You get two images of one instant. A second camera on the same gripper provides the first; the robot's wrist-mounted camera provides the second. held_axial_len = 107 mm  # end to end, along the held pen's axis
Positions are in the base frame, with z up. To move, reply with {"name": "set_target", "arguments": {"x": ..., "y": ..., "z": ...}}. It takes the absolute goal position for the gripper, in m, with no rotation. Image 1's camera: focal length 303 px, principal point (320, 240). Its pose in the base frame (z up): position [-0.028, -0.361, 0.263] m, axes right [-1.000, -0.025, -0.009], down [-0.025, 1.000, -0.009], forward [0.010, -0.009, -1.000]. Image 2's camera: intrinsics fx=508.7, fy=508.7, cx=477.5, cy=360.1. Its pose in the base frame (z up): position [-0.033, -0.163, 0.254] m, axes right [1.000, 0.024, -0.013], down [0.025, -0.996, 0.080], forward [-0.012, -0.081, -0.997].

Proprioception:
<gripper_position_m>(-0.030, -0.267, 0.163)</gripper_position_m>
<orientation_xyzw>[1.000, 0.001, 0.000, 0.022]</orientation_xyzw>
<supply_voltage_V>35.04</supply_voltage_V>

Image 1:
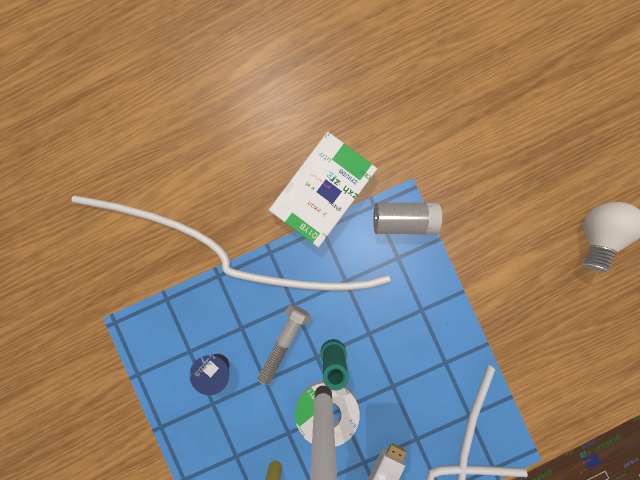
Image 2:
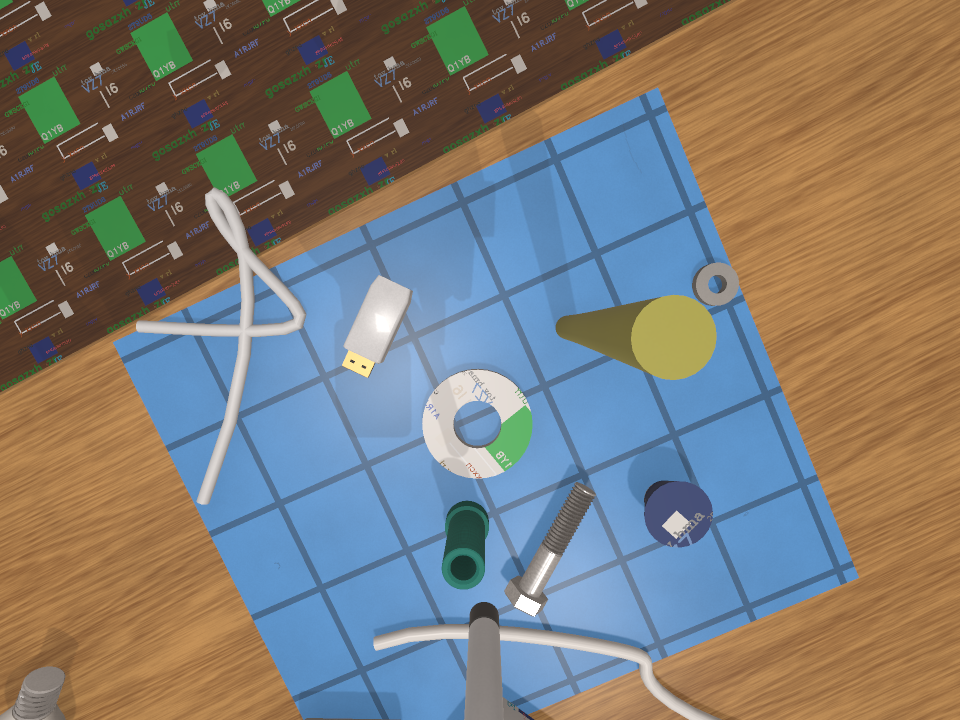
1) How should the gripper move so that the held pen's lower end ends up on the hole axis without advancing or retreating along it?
{"name": "set_target", "arguments": {"x": -0.039, "y": -0.264, "z": 0.163}}
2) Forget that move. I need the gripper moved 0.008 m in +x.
{"name": "set_target", "arguments": {"x": -0.022, "y": -0.267, "z": 0.163}}
